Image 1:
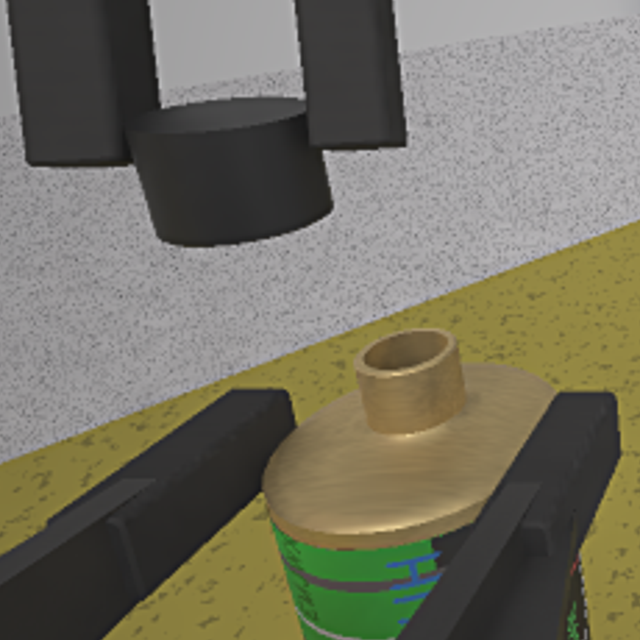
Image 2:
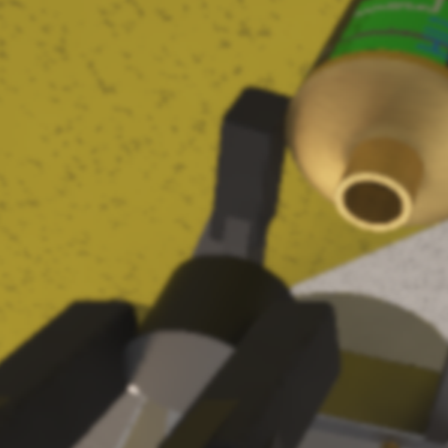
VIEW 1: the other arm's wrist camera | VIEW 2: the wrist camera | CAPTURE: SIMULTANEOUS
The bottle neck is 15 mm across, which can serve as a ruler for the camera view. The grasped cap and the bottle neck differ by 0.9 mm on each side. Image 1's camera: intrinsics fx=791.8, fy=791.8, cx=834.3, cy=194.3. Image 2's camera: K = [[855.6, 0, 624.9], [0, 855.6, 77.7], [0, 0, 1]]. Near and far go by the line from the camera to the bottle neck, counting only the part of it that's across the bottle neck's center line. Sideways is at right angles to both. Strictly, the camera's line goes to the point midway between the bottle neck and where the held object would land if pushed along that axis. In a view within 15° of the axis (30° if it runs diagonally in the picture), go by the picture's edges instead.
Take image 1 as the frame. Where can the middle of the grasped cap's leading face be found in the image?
[250, 219]
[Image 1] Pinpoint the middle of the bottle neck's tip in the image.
[406, 349]
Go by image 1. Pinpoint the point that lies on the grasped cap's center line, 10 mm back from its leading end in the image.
[233, 154]
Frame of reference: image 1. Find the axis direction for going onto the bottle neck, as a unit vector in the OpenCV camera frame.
[-0.01, 0.94, 0.34]
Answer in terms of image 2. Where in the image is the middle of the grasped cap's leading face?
[234, 296]
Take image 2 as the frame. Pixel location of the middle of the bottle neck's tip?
[373, 203]
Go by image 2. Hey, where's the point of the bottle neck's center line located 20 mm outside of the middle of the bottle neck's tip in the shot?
[342, 281]
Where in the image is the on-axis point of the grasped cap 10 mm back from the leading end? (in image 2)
[209, 344]
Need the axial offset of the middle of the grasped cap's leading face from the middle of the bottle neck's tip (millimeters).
24
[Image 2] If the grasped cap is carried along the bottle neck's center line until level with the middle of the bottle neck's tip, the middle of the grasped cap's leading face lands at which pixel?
[284, 198]
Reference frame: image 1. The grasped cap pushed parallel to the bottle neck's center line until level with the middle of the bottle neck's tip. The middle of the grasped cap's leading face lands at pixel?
[286, 363]
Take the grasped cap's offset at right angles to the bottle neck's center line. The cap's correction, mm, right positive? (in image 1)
16 mm
